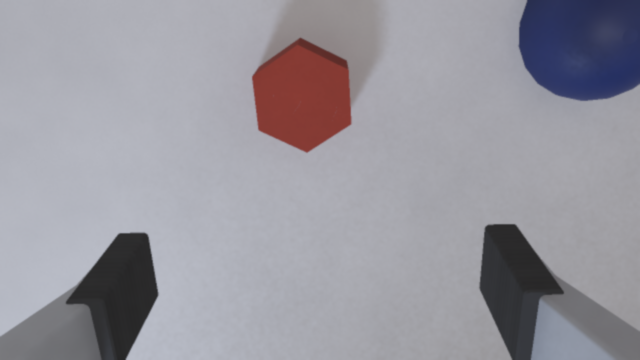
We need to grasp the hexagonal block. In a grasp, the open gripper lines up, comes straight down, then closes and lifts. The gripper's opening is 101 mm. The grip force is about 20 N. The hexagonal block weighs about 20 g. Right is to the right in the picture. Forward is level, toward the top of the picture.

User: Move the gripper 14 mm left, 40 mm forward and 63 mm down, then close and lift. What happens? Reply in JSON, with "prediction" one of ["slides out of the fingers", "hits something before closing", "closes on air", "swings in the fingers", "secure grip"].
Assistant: {"prediction": "secure grip"}

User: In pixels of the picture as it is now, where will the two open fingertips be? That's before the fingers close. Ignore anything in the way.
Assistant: (155, 91) and (414, 83)

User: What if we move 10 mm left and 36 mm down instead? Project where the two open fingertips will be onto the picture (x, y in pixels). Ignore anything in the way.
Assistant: (155, 214) and (427, 207)

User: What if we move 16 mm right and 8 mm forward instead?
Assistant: (204, 241) and (539, 234)

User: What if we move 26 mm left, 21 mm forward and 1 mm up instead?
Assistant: (56, 205) and (399, 197)

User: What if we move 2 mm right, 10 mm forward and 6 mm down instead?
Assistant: (161, 227) and (486, 220)

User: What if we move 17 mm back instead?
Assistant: (160, 311) and (475, 305)

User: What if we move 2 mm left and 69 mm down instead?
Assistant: (197, 181) and (433, 175)
